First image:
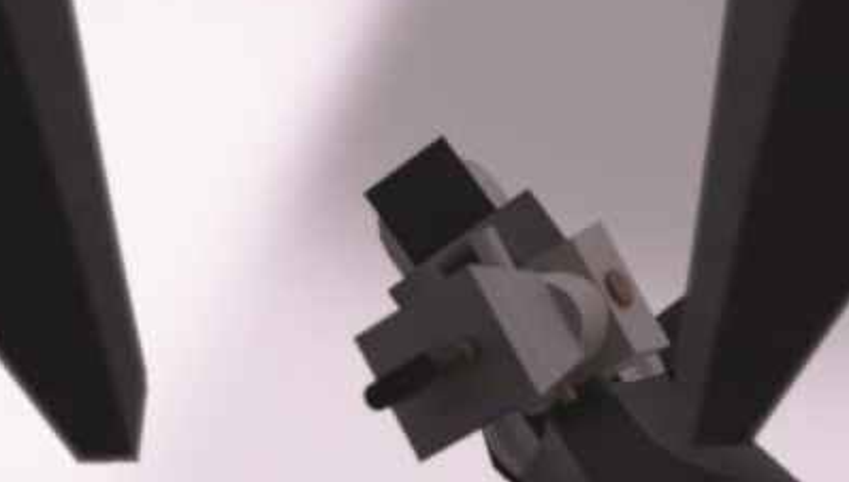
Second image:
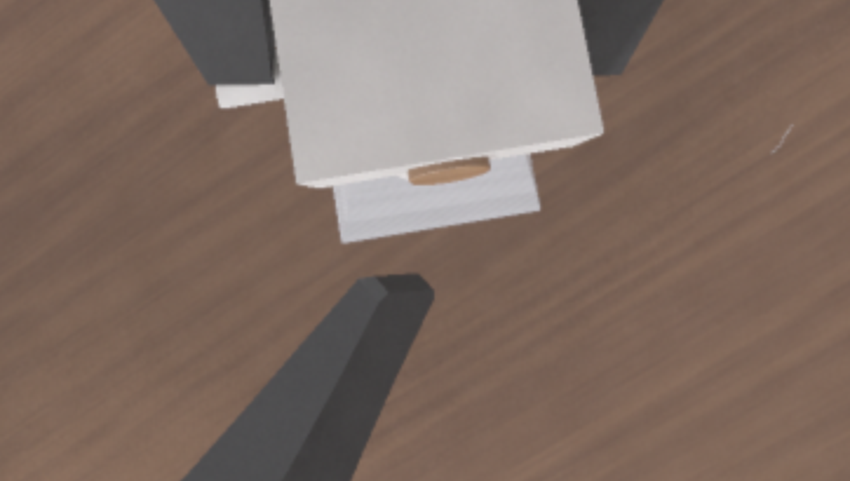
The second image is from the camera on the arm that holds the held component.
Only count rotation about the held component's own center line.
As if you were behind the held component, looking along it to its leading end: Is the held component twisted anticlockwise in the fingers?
Yes

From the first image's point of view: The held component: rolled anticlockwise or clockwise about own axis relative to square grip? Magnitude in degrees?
Clockwise, 8°

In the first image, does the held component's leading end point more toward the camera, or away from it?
Toward
